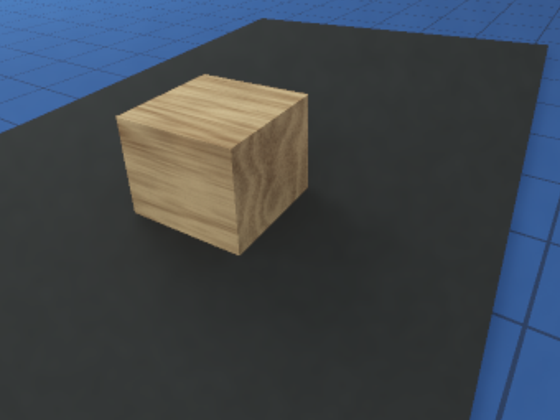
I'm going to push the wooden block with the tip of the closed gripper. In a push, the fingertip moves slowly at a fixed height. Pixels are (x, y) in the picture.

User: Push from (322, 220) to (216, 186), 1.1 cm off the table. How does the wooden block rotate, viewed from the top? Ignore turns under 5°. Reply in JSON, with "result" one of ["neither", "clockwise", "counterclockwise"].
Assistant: {"result": "clockwise"}
